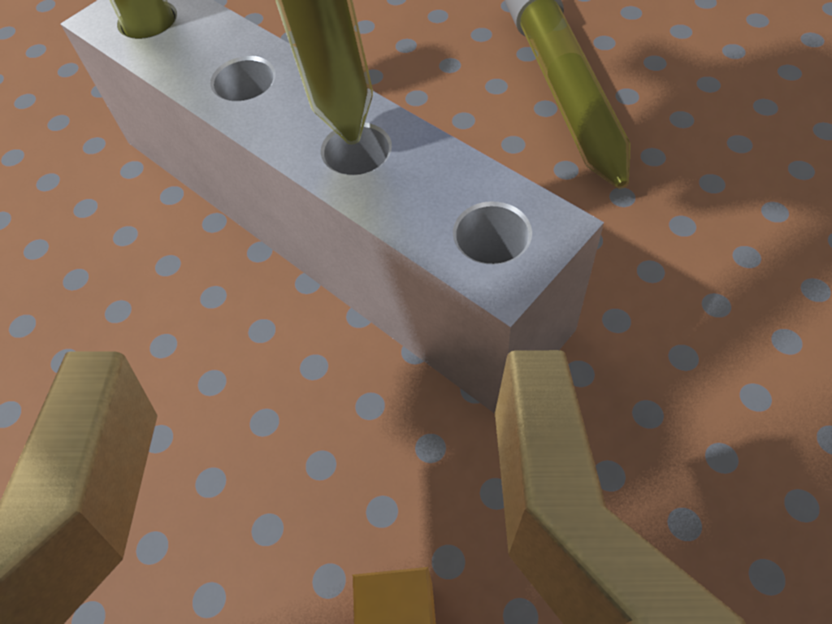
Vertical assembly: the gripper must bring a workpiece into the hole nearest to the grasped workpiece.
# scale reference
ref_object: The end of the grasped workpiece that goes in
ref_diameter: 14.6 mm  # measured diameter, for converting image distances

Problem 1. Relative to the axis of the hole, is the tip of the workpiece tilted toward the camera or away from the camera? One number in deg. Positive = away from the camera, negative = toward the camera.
-1
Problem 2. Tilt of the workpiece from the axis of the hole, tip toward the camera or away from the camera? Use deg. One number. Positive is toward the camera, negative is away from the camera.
1
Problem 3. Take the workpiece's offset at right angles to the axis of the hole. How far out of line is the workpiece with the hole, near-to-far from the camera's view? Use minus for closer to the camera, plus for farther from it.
+1.7 mm
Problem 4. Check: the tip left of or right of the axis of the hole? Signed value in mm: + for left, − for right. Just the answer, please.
0.4
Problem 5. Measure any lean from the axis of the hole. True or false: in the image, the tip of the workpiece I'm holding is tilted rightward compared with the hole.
True
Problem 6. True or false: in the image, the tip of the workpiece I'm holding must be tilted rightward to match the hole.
False
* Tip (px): (352, 138)
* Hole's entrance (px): (356, 148)
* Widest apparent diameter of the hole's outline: 66 px
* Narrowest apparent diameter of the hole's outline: 48 px
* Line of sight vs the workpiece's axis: 46°
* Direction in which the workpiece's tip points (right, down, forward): [0.12, 0.52, 0.85]
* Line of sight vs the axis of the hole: 45°
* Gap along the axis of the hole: 1.6 mm
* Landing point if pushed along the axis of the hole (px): (353, 143)
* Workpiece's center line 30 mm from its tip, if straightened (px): (332, 33)
